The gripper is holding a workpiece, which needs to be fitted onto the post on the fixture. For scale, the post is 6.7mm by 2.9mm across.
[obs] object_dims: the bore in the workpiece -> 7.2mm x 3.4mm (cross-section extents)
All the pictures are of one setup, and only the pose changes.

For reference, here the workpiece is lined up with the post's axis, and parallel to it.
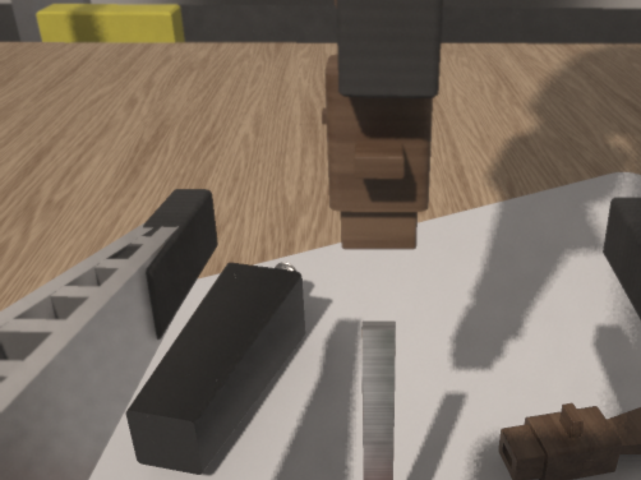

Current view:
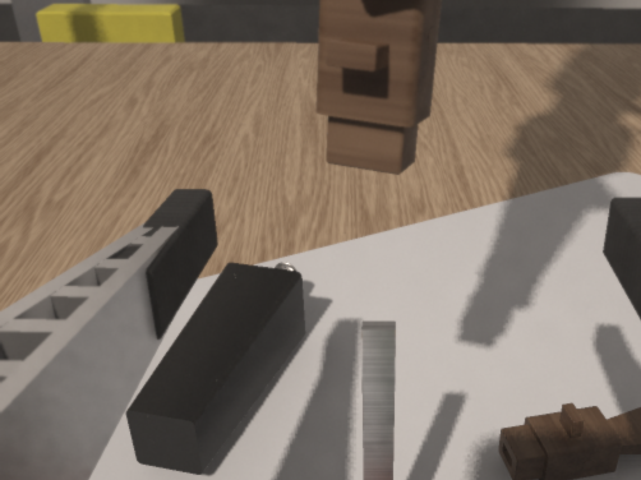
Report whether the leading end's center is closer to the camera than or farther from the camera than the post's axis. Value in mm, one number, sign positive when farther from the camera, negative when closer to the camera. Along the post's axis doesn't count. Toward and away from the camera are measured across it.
0.1
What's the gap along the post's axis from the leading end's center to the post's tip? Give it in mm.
33.8 mm

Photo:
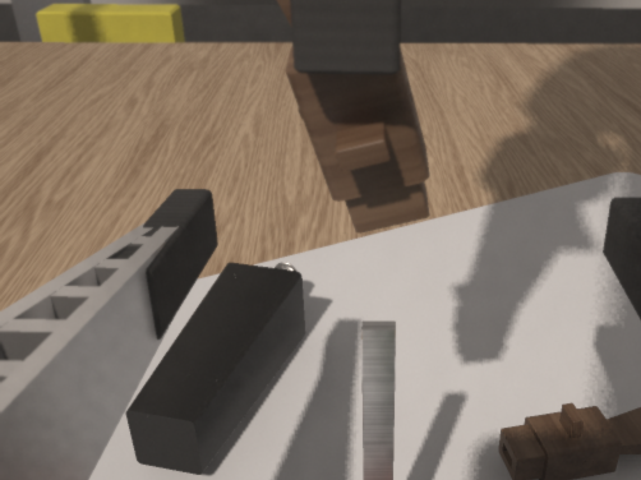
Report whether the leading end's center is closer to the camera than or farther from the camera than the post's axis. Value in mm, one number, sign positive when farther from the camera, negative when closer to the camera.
0.2
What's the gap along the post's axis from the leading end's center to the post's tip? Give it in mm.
24.6 mm

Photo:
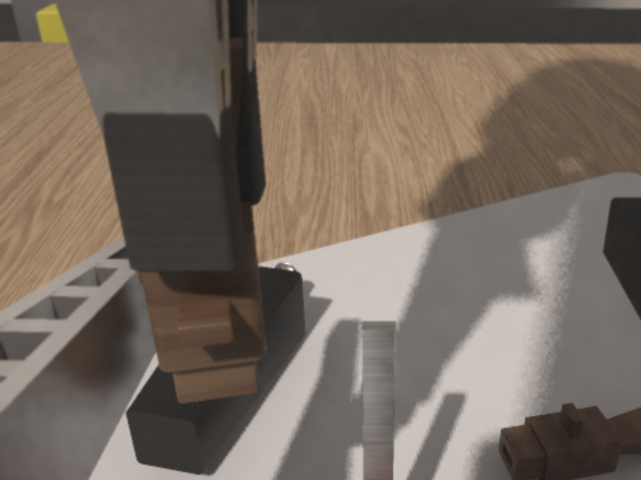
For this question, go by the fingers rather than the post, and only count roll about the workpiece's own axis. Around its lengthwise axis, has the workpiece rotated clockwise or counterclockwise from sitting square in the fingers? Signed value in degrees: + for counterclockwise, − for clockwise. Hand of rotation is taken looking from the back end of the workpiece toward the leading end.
12
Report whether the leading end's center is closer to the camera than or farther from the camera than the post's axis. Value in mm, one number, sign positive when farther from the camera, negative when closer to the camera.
-12.8
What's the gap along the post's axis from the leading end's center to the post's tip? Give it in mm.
0.2 mm

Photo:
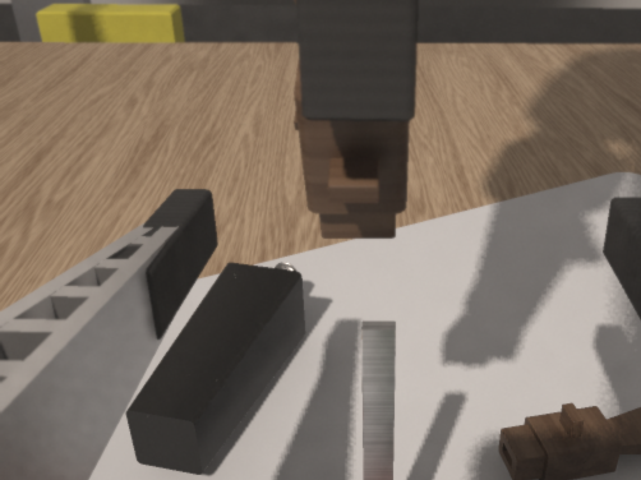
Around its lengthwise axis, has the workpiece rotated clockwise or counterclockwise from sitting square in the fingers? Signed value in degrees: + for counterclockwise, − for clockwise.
0
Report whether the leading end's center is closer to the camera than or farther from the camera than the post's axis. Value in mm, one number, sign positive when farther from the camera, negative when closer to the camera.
2.3
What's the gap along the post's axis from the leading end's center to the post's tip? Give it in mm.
21.8 mm

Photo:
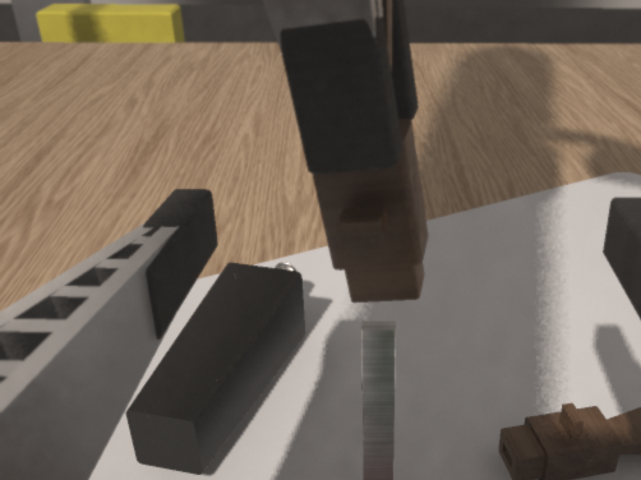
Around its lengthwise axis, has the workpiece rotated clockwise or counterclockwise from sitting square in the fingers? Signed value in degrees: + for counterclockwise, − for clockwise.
0
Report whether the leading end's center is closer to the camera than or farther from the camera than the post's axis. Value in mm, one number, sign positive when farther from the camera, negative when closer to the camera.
1.9
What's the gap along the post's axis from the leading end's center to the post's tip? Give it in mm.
7.3 mm

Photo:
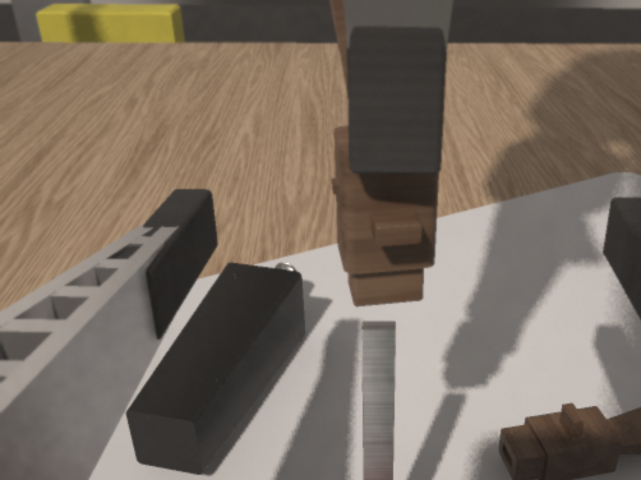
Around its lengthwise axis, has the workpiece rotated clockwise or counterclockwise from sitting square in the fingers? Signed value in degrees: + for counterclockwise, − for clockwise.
10
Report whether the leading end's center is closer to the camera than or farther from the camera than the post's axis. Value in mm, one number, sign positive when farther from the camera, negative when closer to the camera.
1.9
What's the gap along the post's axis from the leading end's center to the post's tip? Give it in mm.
6.7 mm

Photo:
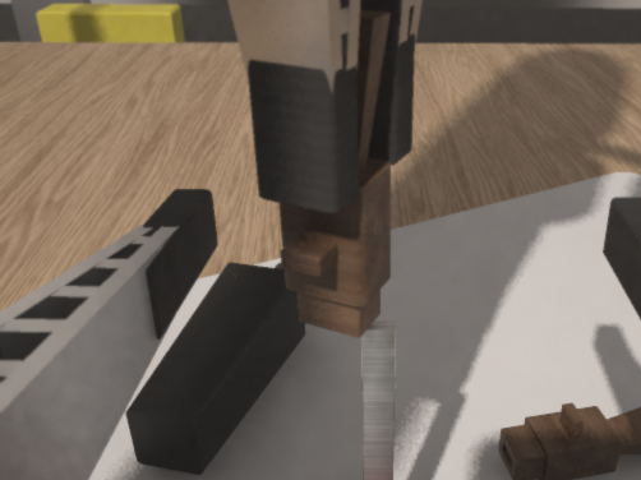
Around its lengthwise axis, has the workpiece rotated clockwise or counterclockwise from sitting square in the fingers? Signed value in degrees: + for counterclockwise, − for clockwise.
0
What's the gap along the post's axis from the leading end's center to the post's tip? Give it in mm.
1.7 mm
